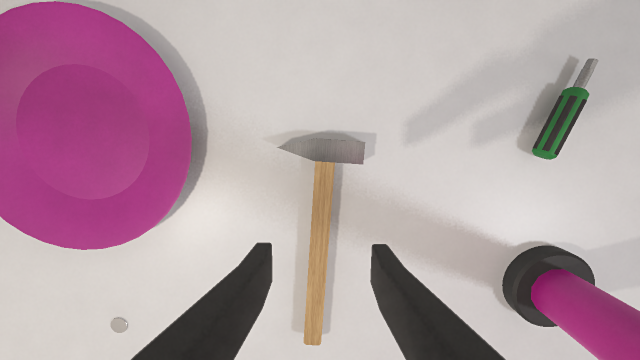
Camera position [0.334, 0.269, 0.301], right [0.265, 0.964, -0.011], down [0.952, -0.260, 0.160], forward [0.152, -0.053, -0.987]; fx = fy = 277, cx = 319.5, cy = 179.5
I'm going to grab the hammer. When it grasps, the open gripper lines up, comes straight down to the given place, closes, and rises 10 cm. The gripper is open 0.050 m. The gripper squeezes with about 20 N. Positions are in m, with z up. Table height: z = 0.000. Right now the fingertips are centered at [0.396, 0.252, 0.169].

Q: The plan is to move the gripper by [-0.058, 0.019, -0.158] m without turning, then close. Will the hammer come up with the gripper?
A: No

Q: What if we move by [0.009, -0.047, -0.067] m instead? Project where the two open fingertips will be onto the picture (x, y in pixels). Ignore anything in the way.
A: [233, 248] and [298, 248]

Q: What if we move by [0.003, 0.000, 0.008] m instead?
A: [271, 275] and [375, 277]
